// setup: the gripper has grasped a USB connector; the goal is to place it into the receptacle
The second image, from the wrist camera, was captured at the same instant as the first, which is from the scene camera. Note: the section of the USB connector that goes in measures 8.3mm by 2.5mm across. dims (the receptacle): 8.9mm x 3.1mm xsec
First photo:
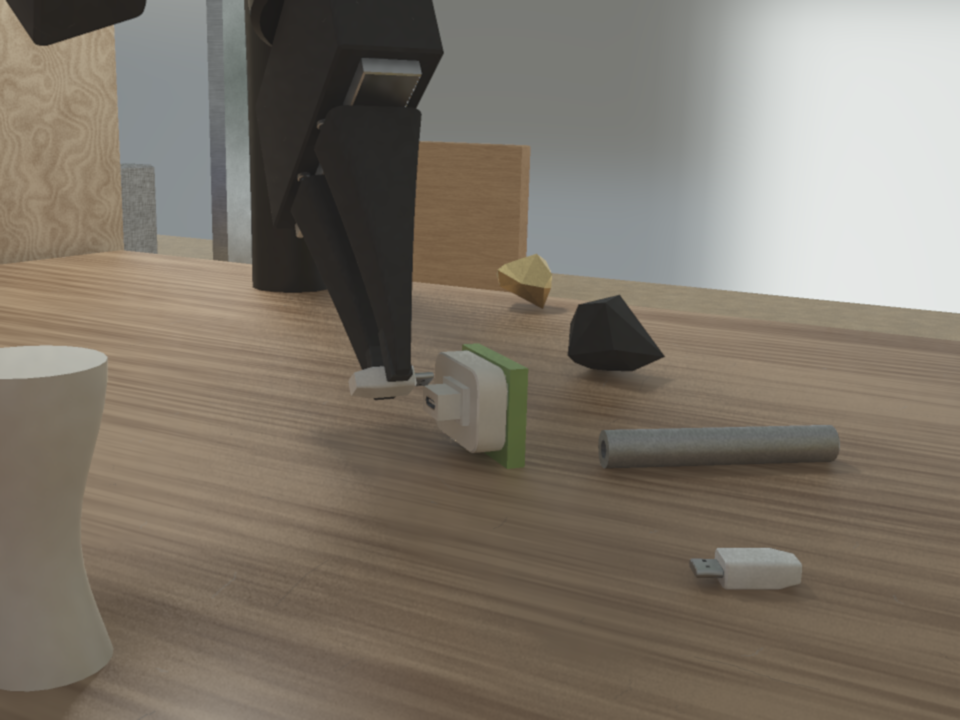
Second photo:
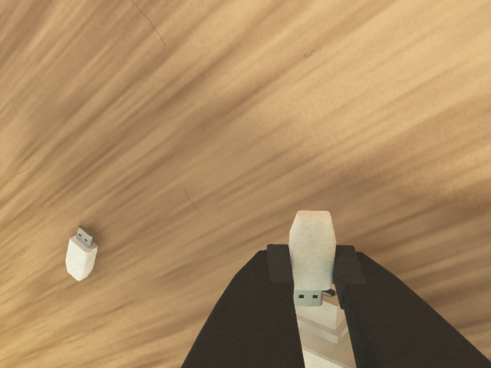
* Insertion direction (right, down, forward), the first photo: [0.92, -0.06, 0.40]

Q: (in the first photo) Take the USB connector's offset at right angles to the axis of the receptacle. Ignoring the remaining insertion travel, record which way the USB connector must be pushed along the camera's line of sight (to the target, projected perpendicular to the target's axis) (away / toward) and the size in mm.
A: Away, 2 mm

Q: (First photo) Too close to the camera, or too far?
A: Too close.
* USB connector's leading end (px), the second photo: (306, 303)
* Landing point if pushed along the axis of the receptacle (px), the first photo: (430, 378)
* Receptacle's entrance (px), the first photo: (430, 402)
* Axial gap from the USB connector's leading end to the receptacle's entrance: 0 mm
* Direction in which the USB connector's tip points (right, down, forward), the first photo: [0.92, -0.06, 0.40]

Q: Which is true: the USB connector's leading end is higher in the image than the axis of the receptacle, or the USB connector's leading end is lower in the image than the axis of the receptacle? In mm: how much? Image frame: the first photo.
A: Higher, 8 mm

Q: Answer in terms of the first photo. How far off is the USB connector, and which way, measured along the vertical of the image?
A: 8 mm toward the top

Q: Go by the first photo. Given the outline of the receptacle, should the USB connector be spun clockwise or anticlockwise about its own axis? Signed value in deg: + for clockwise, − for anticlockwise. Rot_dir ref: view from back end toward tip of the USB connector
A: 34

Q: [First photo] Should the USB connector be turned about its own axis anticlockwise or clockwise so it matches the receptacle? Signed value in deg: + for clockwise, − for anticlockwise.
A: 34
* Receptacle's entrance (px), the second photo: (320, 289)
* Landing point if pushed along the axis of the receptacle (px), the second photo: (306, 304)
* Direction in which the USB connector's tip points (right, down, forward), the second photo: [-0.02, 0.90, 0.43]
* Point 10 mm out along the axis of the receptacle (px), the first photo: (402, 404)
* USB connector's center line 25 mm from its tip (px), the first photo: (358, 383)
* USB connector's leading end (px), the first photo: (430, 378)
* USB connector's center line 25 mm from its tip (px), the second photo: (313, 222)
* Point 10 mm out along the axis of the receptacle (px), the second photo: (323, 258)
